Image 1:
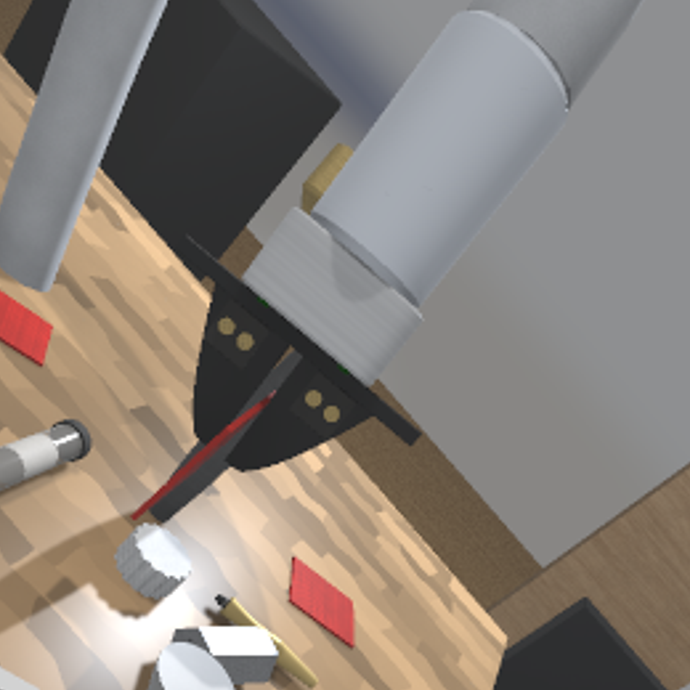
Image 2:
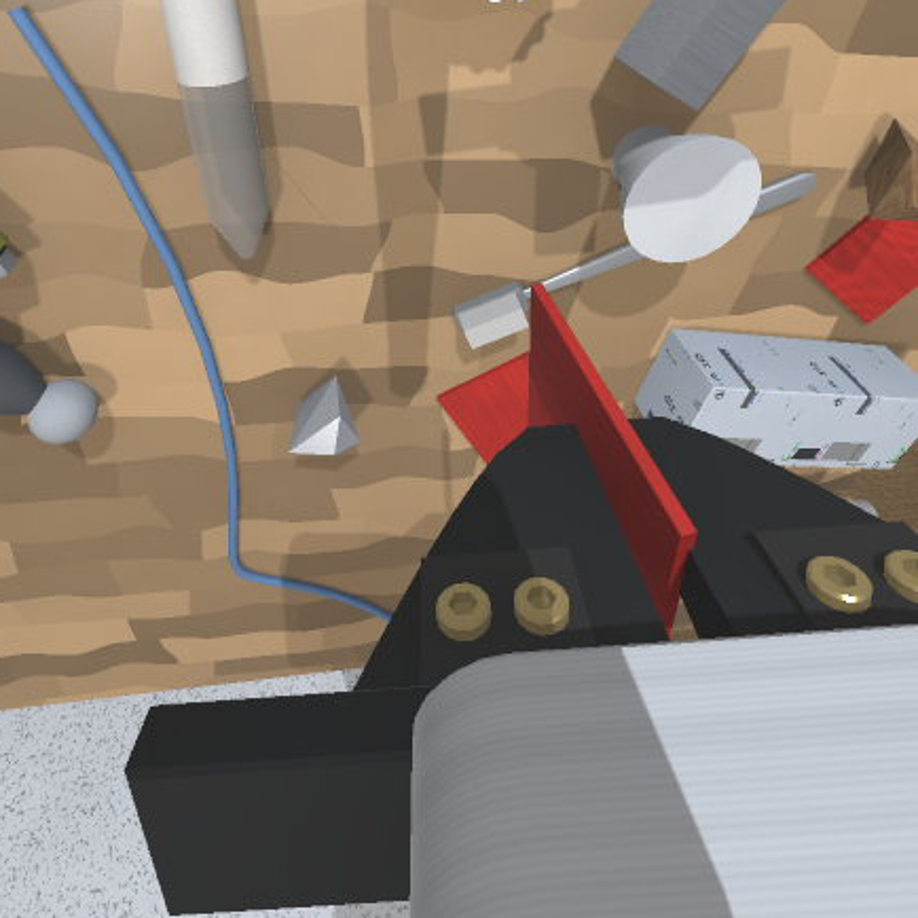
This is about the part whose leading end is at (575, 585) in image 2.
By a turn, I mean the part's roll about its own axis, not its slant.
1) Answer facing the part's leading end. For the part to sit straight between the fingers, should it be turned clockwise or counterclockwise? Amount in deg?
11° counterclockwise
